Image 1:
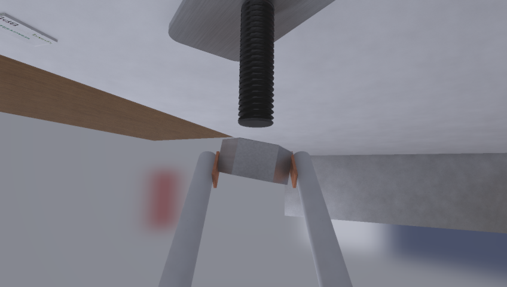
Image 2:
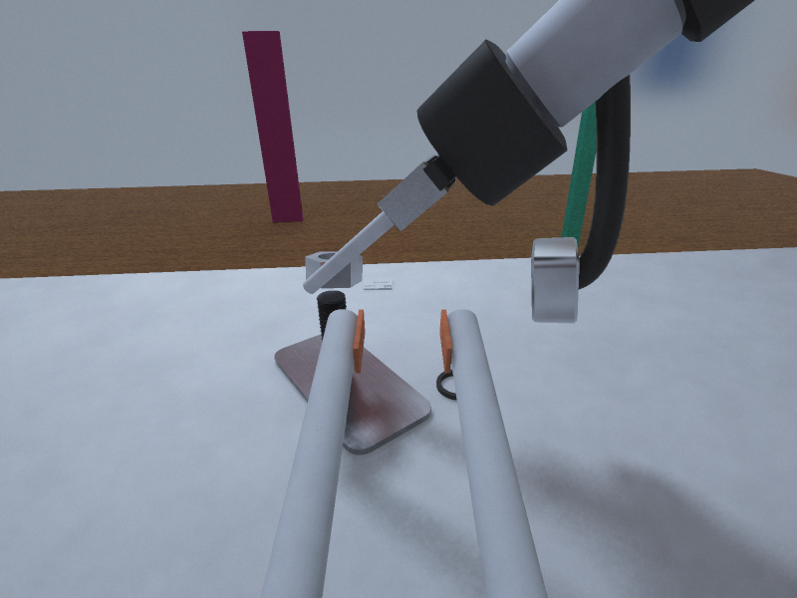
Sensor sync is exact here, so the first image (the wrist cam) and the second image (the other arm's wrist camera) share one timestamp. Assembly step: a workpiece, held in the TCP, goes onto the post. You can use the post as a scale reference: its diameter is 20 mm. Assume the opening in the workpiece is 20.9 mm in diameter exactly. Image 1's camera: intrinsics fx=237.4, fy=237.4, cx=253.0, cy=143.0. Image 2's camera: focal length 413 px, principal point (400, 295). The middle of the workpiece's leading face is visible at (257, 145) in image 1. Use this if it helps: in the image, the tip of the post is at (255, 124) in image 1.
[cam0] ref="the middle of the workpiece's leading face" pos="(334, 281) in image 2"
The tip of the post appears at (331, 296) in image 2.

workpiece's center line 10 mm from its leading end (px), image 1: (254, 164)
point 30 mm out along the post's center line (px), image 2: (326, 255)
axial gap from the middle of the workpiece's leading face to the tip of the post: 12 mm
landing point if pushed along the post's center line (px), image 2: (336, 297)
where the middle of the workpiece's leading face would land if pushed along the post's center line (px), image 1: (258, 122)

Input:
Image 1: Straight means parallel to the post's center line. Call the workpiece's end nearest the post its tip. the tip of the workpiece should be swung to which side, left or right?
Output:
left

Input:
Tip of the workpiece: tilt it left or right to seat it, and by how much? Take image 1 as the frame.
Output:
Left by 10°

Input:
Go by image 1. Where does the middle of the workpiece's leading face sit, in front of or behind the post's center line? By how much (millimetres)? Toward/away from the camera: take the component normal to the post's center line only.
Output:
4 mm in front

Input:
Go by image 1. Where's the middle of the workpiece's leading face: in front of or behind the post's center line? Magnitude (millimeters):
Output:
4 mm in front

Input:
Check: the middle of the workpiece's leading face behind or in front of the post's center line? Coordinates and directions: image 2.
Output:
in front

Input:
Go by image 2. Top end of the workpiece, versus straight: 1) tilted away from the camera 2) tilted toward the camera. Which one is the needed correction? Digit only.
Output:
2

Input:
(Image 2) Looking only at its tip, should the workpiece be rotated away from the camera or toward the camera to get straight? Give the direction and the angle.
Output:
Away from the camera, 9°
